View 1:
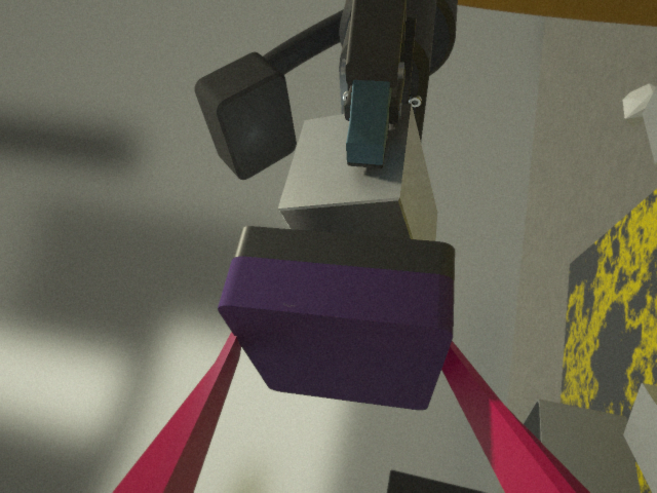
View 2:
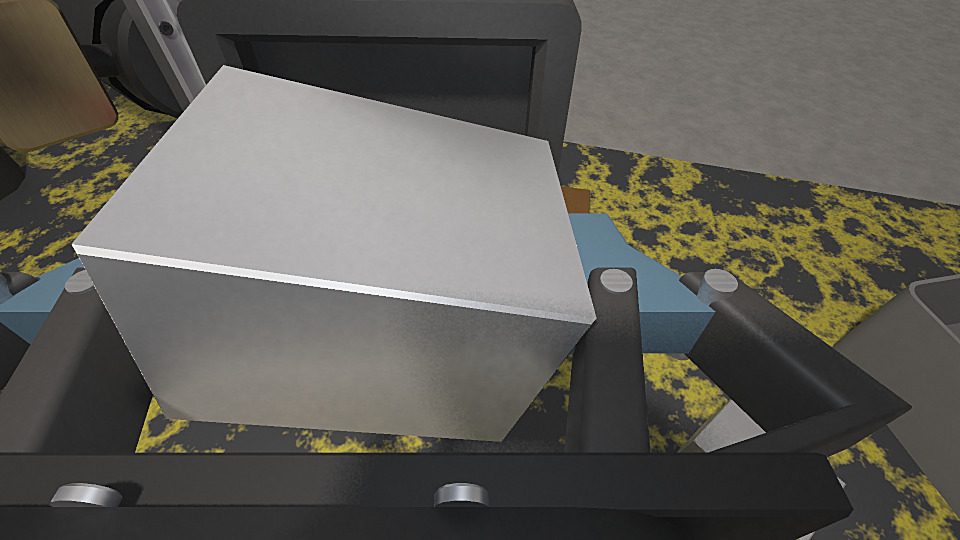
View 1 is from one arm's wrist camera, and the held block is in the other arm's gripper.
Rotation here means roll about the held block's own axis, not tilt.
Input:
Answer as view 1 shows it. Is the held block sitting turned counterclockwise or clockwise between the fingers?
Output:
Counterclockwise
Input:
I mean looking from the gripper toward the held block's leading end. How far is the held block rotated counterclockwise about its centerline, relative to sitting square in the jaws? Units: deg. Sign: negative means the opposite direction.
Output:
-15
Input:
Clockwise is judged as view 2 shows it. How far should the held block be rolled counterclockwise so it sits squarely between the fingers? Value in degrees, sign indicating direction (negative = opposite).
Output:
15
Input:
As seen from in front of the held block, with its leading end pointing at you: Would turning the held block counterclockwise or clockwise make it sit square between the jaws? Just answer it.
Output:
Clockwise
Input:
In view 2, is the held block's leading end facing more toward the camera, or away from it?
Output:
Away
